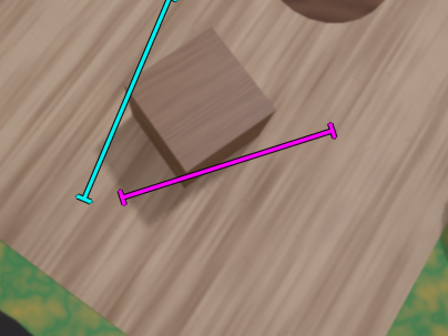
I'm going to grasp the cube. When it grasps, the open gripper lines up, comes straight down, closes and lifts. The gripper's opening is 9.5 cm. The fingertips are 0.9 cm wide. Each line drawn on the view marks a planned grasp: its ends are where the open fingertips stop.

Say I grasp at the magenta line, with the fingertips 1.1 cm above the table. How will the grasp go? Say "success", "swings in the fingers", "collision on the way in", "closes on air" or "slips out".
slips out
